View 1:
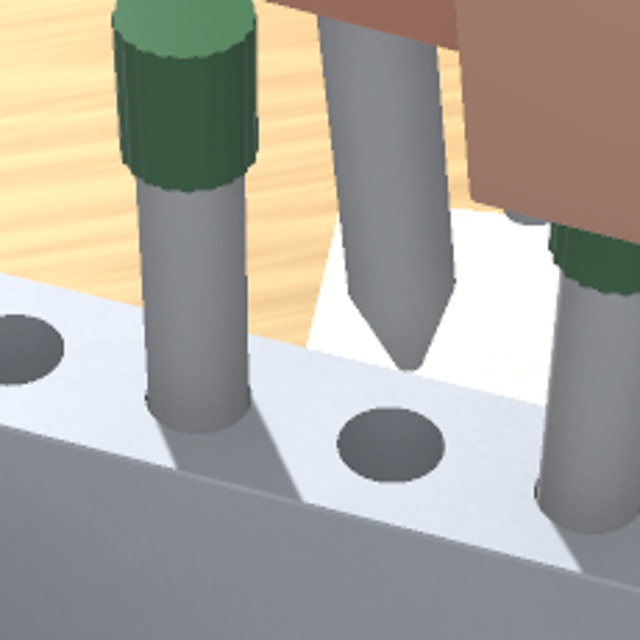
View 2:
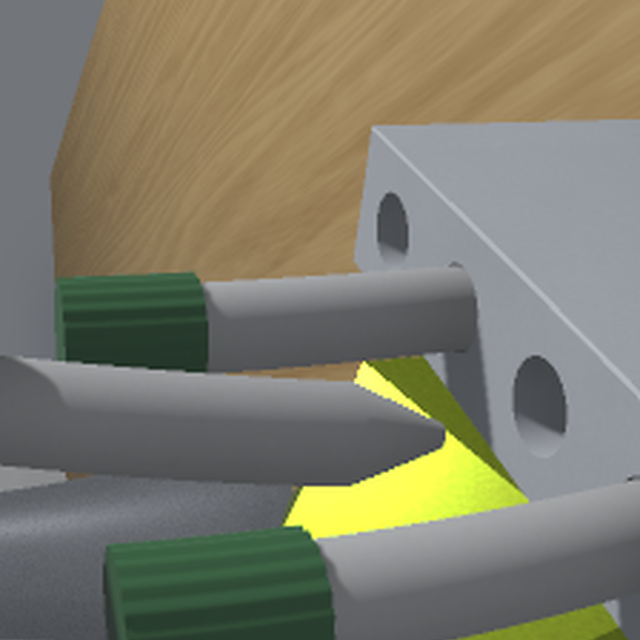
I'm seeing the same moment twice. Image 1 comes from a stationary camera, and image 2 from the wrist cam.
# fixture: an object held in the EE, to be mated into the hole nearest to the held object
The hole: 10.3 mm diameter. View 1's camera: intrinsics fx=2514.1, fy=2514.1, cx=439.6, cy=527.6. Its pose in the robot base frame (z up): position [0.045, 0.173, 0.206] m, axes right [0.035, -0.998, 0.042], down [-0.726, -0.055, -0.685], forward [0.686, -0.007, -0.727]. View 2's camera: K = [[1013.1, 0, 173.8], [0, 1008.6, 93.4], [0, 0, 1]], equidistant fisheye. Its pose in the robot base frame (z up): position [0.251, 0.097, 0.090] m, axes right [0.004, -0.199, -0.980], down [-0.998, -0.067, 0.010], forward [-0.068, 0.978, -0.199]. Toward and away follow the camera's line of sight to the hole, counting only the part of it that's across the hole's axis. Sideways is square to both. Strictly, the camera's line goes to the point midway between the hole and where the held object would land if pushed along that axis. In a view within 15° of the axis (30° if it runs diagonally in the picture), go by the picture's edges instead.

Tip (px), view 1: (409, 363)
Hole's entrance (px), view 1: (391, 444)
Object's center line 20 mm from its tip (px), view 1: (391, 177)
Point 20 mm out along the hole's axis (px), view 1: (397, 285)
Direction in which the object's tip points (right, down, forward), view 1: [0.07, 0.76, 0.65]
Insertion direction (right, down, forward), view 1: [-0.04, 0.69, 0.73]
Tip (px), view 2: (440, 436)
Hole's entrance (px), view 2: (538, 406)
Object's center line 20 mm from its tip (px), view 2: (227, 428)
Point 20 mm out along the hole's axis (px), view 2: (349, 433)
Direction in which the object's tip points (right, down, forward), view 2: [0.99, 0.10, 0.09]
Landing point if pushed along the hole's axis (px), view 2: (545, 419)
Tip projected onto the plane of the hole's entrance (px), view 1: (405, 451)
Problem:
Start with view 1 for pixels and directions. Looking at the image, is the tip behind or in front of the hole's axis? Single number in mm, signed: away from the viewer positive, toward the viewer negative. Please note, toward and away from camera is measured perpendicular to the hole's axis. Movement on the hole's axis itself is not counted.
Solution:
-0.9
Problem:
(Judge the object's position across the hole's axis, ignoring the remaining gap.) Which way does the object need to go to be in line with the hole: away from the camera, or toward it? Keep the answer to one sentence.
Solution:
It needs to go away from the camera.
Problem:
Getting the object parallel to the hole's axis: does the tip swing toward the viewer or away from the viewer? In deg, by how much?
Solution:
6 degrees away
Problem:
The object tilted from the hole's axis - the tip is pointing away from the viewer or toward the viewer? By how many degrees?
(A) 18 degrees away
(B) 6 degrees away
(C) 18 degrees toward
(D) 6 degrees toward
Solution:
D
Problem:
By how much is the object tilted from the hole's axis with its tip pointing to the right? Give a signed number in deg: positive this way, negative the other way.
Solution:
7
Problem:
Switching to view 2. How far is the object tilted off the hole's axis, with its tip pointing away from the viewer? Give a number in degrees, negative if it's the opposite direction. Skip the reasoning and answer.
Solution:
-3
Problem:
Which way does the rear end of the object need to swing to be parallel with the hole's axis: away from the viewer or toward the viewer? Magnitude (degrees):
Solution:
3 degrees toward
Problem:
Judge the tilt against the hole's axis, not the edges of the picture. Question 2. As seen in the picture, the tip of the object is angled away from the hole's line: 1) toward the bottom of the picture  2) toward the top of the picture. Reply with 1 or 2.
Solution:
1
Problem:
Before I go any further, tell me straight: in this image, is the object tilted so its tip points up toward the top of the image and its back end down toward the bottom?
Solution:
No
